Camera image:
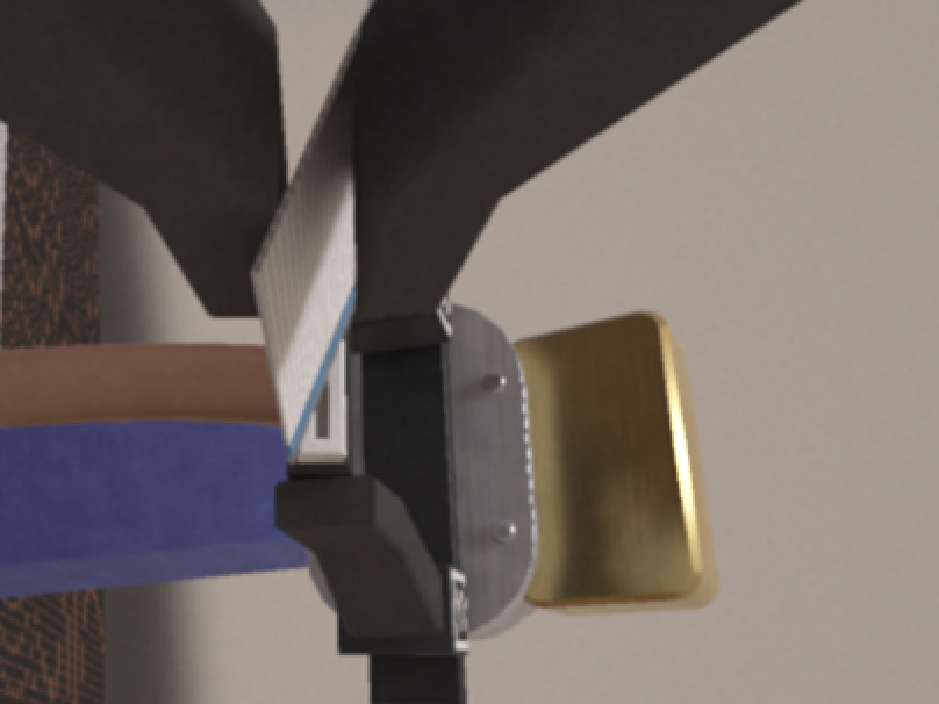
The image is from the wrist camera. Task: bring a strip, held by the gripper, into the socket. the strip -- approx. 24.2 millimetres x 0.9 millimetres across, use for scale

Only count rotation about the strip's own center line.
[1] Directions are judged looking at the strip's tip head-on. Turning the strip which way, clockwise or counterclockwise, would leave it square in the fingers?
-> clockwise

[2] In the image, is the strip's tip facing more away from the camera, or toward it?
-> away

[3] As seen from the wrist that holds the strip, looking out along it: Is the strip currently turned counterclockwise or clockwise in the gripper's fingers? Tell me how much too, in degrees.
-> 21 degrees clockwise
